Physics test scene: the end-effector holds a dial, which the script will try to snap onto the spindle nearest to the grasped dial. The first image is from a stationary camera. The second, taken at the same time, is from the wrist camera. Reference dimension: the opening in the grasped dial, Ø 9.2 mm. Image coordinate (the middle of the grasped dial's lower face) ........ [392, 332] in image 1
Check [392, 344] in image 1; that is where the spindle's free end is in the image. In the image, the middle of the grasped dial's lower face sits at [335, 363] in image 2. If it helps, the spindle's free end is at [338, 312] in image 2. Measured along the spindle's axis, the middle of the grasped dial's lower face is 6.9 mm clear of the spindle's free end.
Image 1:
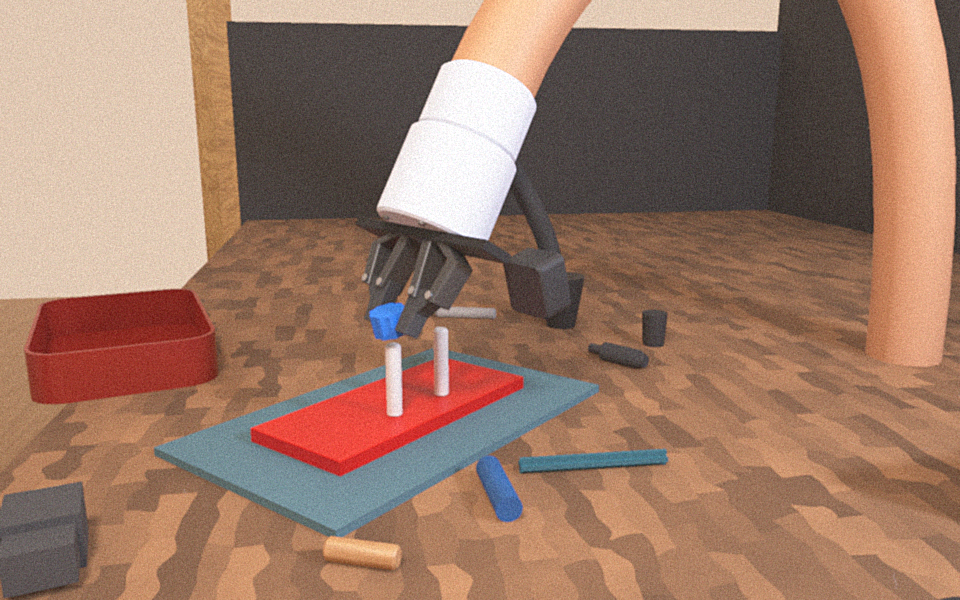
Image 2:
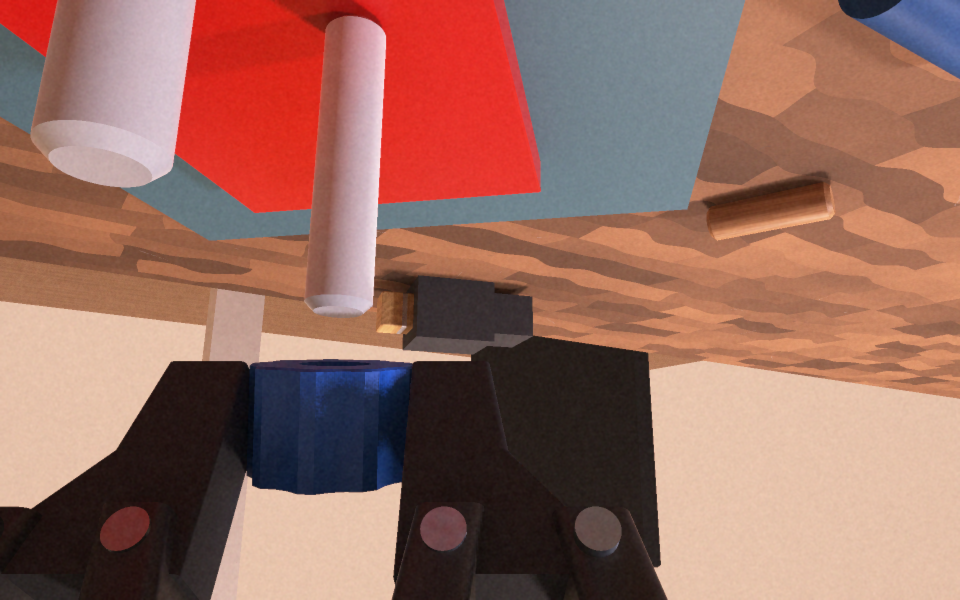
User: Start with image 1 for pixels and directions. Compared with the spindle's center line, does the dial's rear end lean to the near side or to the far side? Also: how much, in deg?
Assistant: Near side, 7°

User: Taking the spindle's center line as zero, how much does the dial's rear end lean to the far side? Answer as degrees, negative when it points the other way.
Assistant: -7

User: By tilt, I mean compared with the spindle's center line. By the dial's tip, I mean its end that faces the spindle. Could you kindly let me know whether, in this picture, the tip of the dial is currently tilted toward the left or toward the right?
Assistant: The tip is tilted toward the right.
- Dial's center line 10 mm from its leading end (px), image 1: [388, 316]
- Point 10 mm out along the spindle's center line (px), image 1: [392, 327]
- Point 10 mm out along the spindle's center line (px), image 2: [333, 387]
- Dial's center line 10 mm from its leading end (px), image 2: [333, 441]
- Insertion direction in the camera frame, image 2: [0.01, -0.97, 0.26]
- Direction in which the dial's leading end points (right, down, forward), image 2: [0.02, -1.00, 0.03]
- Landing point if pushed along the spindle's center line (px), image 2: [338, 312]
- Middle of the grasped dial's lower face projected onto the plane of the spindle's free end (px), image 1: [392, 344]
